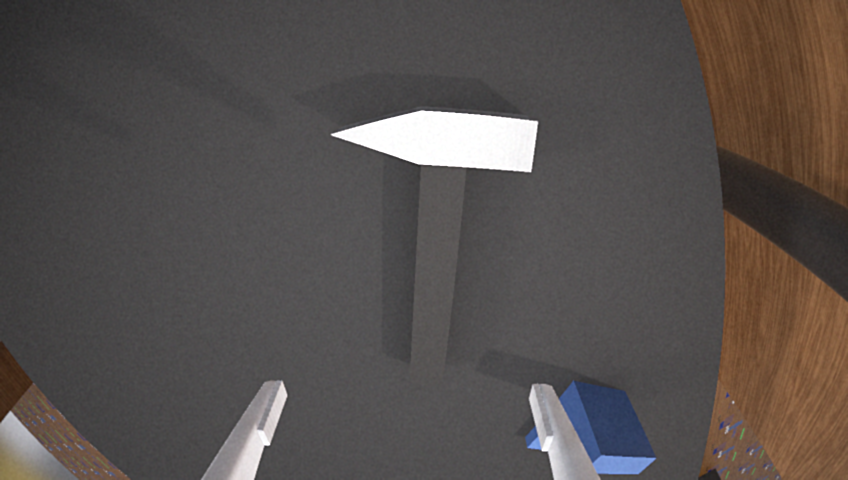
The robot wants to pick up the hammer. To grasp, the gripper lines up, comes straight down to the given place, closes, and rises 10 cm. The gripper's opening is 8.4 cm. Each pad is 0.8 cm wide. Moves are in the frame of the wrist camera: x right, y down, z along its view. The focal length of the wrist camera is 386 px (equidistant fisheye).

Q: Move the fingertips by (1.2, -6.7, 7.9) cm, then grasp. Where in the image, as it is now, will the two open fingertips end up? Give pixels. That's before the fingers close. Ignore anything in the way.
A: (356, 210) and (515, 210)

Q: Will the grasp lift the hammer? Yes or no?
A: Yes

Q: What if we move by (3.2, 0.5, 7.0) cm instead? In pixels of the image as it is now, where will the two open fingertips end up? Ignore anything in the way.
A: (391, 349) and (552, 345)

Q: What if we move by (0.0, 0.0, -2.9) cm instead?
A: (252, 422) and (557, 429)

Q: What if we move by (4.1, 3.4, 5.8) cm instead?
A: (410, 411) and (572, 404)

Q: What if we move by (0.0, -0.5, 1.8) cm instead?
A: (299, 359) and (518, 361)
